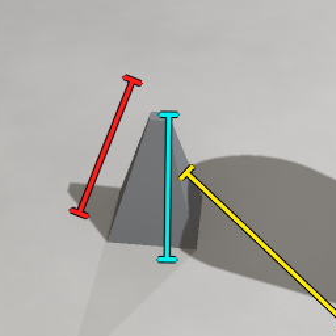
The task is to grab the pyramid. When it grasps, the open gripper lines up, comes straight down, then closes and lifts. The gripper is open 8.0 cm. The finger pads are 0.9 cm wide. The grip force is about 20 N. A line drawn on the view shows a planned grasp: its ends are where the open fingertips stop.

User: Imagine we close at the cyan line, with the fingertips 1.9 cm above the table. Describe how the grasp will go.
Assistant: It's held firmly, and lifts cleanly.
